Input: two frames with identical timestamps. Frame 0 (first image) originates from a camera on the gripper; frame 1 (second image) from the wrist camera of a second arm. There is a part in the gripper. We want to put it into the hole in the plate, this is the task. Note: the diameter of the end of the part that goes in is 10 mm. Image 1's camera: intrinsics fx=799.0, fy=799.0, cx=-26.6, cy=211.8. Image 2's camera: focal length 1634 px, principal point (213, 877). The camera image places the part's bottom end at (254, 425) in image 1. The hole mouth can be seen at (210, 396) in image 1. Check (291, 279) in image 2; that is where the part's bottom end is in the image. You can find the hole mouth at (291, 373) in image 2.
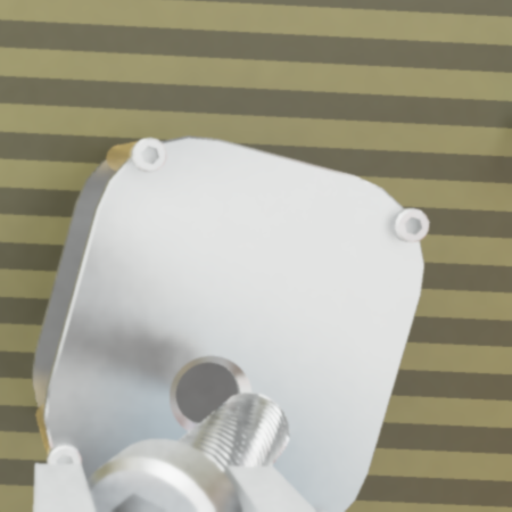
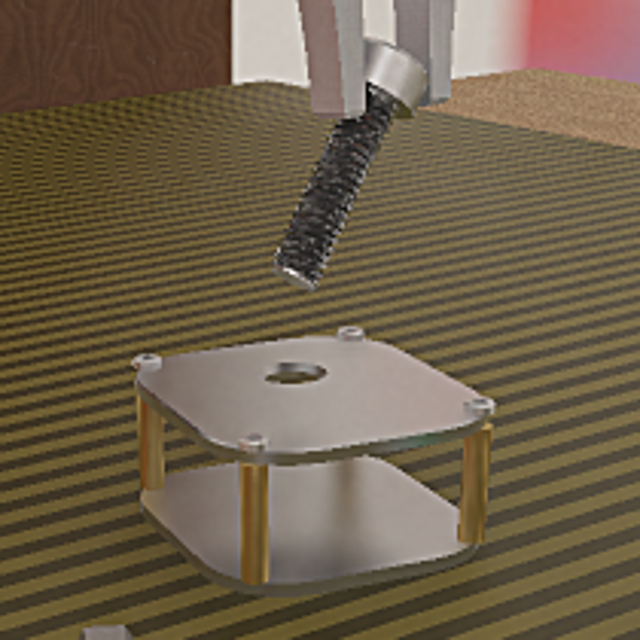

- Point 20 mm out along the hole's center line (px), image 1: (254, 437)
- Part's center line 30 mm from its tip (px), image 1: (183, 498)
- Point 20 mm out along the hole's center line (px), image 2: (292, 263)
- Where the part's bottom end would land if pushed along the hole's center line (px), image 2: (291, 374)
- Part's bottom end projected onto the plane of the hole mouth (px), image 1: (215, 391)

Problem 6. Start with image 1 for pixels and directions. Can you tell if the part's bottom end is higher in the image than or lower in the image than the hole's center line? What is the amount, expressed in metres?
Higher, 0.0008 m

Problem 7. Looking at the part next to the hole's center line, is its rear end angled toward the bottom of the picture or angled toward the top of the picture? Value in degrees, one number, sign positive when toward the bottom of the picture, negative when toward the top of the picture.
0

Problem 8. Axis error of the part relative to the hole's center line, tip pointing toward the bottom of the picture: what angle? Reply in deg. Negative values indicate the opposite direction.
0

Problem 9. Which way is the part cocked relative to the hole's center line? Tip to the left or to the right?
Right

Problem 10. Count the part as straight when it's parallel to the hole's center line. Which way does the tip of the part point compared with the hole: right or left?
Right

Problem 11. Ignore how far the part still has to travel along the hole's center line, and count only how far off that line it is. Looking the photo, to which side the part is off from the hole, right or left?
Right

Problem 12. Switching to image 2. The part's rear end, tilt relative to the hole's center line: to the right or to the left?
Right

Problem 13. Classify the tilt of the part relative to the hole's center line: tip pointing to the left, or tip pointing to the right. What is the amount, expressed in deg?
Left, 25°
